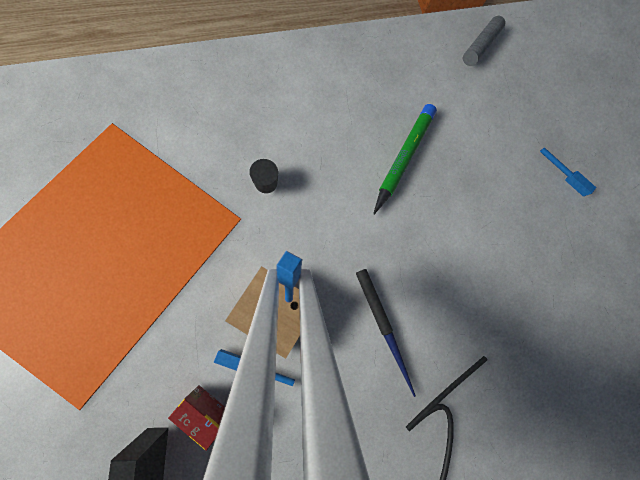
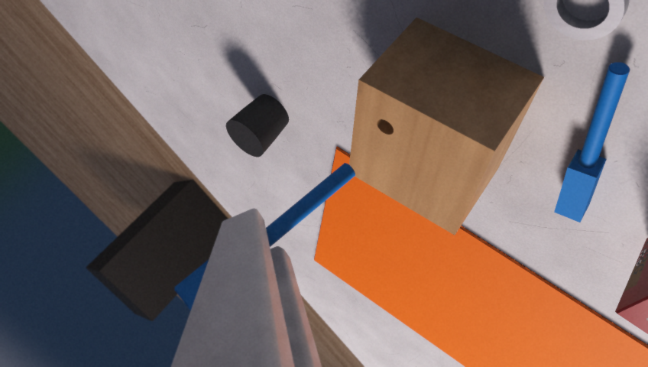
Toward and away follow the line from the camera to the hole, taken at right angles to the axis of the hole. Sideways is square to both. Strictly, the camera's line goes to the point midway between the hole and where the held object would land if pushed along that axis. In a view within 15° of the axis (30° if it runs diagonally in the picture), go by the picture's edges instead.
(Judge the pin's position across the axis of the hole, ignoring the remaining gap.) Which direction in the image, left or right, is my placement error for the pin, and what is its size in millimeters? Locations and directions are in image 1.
Left, 4.0 mm
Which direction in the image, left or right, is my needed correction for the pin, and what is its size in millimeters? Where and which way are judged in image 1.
Right, 4.0 mm
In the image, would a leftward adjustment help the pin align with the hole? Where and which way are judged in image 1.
No
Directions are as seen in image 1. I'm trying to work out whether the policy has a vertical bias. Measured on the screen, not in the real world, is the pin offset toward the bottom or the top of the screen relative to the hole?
Top
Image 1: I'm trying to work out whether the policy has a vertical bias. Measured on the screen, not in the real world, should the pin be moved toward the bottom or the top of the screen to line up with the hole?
Bottom
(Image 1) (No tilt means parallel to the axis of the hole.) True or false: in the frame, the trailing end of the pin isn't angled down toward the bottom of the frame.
True
